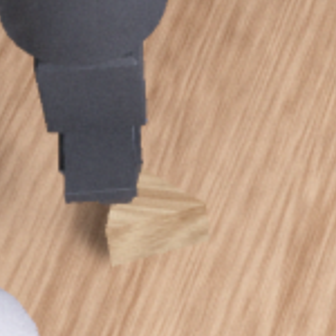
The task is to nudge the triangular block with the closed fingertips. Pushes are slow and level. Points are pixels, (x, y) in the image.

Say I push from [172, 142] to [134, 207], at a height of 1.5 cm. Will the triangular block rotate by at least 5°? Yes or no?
Yes
